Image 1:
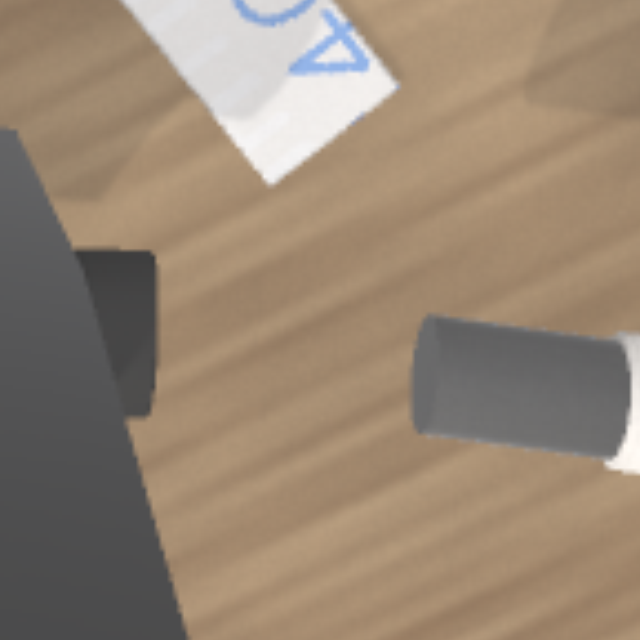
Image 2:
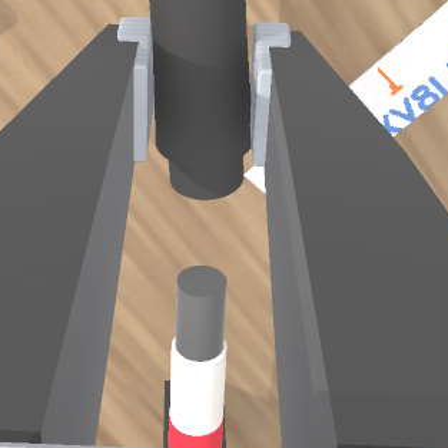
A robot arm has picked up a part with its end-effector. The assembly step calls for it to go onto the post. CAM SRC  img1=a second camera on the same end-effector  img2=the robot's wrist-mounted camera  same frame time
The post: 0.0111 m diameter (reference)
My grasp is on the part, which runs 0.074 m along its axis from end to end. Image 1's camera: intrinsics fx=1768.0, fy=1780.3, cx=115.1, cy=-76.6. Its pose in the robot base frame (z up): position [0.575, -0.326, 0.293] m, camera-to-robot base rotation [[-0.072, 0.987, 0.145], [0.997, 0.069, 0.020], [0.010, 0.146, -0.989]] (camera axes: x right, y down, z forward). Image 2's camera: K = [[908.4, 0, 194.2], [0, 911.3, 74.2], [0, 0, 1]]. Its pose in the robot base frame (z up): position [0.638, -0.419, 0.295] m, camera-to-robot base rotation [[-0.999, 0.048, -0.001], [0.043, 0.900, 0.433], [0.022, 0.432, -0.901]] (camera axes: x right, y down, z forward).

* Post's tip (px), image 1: [424, 373]
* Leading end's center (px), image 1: [150, 334]
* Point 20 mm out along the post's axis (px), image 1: [216, 345]
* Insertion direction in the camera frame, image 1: [0.99, 0.14, 0.03]
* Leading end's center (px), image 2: [206, 178]
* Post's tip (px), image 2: [202, 280]
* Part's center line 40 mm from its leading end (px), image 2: [197, 2]
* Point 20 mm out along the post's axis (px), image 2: [205, 204]
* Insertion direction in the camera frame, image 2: [-0.03, 0.90, 0.43]
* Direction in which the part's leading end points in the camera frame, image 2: [0.05, 0.88, 0.47]
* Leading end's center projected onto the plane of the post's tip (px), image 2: [202, 280]
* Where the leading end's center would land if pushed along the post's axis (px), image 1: [424, 372]
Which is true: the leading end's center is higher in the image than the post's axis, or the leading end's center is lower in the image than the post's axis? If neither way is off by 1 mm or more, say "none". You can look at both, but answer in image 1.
none
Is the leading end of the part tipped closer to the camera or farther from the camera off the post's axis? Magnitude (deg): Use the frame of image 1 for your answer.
Farther, 1 deg
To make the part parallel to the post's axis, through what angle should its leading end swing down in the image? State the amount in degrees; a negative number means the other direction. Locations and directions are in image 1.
5
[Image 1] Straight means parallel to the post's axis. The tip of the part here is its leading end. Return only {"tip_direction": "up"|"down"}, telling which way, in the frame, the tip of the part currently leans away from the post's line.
{"tip_direction": "up"}
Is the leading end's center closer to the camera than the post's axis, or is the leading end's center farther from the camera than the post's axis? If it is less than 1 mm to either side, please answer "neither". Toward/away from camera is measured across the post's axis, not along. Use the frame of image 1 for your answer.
neither
